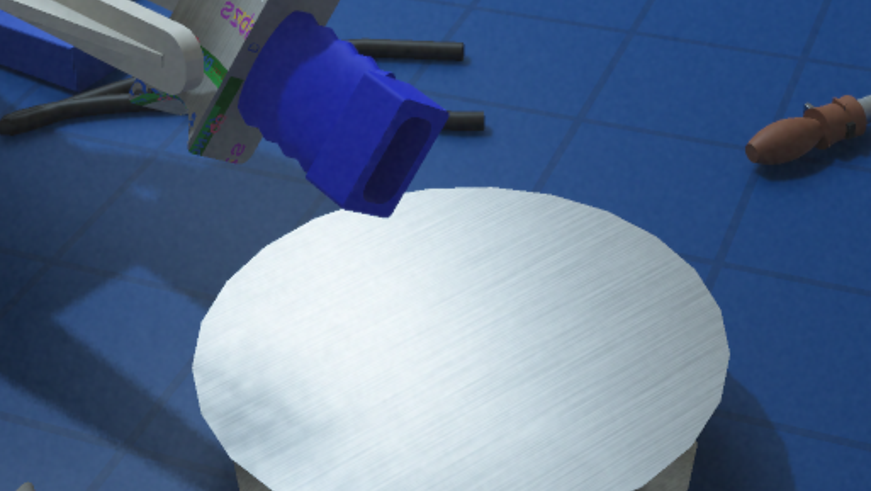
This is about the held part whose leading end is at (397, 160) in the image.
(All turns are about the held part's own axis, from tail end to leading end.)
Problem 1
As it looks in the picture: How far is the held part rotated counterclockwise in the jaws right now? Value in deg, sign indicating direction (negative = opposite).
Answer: -28
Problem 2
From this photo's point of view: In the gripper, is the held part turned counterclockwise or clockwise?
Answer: Clockwise
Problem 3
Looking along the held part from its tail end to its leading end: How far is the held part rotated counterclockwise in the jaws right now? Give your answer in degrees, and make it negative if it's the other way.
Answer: +28
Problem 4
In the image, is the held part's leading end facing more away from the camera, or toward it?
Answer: Toward
